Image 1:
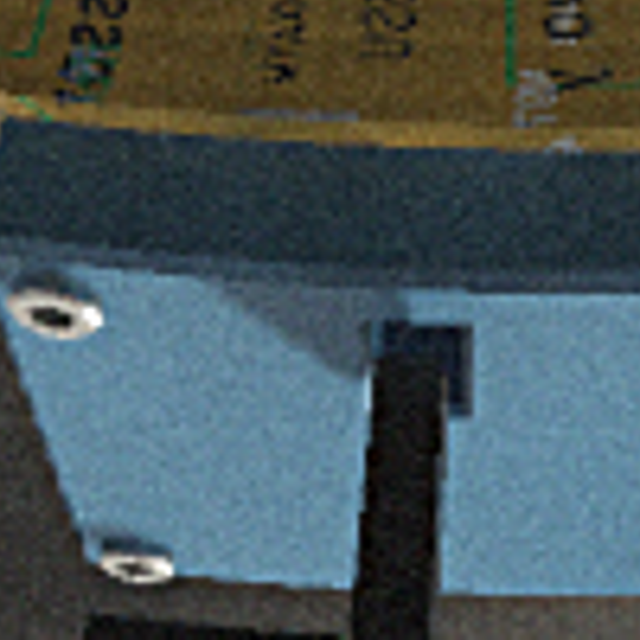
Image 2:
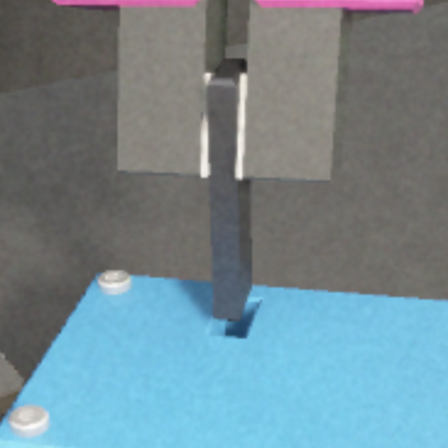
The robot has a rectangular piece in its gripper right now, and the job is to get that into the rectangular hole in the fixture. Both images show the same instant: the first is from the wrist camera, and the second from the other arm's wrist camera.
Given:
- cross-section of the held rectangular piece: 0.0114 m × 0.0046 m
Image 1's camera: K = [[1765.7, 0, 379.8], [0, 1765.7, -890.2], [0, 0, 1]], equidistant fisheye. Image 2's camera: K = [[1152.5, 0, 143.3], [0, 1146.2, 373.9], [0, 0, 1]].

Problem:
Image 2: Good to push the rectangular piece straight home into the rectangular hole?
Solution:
Yes. It's lined up and straight, so guide it straight in.

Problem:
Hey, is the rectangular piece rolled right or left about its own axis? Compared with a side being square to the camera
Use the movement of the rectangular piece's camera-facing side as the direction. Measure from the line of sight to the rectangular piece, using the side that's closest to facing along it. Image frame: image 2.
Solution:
Left
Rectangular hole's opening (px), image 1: (417, 372)
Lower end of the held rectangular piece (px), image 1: (413, 388)
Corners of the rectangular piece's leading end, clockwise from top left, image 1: (387, 353), (434, 354), (438, 420), (393, 419)
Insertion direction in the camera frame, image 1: [0.07, -0.33, 0.94]
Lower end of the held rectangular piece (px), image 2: (233, 306)
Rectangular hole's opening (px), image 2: (233, 315)
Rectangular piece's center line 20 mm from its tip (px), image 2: (231, 203)
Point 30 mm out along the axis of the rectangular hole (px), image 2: (229, 157)
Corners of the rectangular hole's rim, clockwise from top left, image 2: (224, 296), (258, 299), (243, 336), (208, 333)
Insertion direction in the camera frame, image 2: [0.06, 0.83, 0.55]
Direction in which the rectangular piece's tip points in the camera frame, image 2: [0.06, 0.84, 0.55]
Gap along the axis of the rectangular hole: 0.16 cm
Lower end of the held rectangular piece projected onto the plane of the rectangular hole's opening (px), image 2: (233, 314)
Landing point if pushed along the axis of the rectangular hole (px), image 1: (415, 369)
